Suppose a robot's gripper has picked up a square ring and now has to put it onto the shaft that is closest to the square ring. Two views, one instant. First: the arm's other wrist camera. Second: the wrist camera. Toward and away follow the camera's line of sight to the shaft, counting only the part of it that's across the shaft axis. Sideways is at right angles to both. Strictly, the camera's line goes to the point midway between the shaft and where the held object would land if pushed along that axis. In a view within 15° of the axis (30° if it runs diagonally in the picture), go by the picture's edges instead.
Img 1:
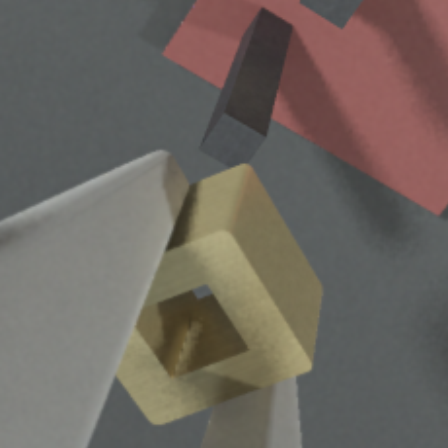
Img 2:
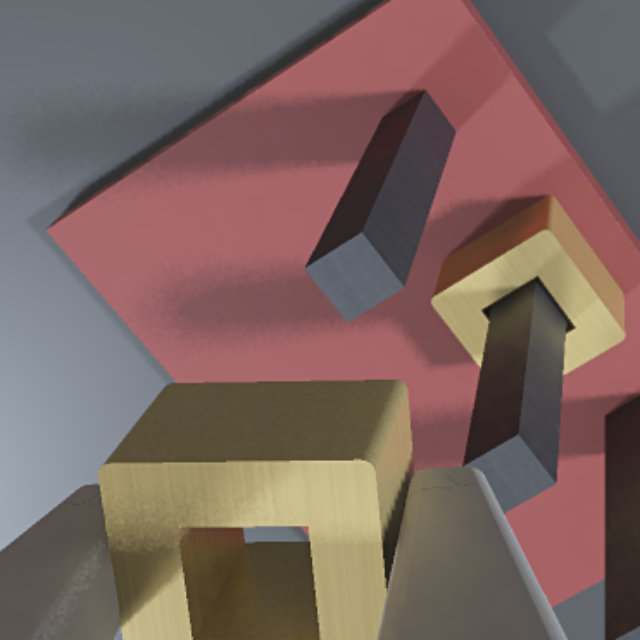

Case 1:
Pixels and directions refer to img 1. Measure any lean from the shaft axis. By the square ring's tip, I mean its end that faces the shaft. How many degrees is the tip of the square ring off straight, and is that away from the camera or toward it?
4°, toward the camera
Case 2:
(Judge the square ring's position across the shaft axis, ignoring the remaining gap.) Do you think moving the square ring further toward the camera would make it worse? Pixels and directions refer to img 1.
Yes
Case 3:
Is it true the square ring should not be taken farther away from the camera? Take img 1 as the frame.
No
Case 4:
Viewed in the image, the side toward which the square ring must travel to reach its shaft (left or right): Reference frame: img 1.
Left
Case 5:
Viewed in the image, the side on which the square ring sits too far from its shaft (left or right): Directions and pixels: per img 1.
Right
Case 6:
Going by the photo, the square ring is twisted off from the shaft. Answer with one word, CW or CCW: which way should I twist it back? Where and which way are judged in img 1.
CCW
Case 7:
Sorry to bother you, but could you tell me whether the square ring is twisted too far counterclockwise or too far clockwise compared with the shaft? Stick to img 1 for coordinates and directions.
Clockwise
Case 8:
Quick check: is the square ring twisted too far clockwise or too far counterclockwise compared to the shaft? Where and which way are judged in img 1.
clockwise
